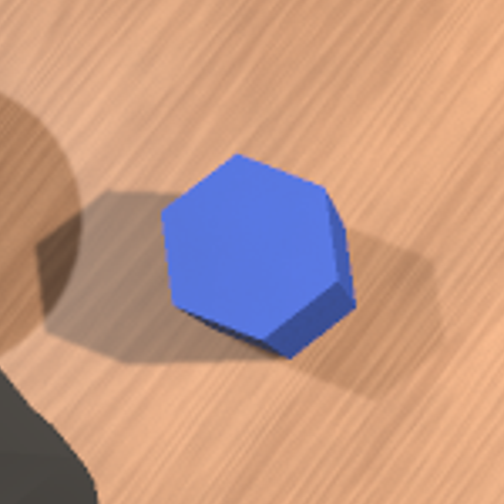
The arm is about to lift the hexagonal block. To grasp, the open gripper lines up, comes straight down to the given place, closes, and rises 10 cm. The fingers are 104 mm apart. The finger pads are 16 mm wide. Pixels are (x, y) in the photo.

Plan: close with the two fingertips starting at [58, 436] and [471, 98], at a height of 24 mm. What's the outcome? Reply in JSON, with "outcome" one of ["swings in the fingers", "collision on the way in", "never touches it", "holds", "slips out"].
{"outcome": "holds"}
